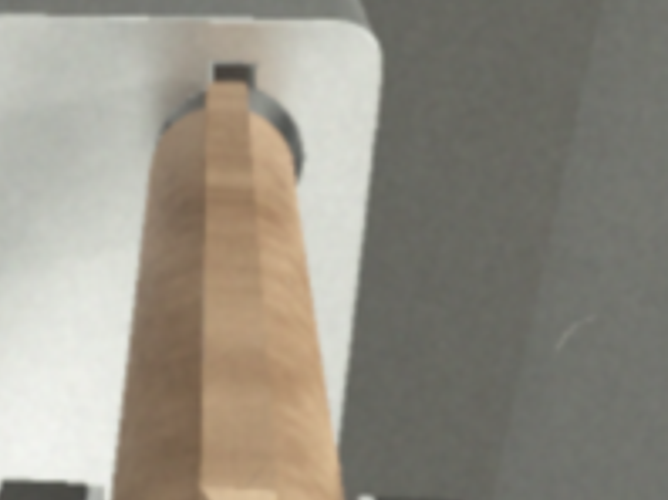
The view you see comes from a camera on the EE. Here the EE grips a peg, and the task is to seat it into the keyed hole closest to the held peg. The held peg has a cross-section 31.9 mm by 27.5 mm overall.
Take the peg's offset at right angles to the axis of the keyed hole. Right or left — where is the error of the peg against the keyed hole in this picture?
Left
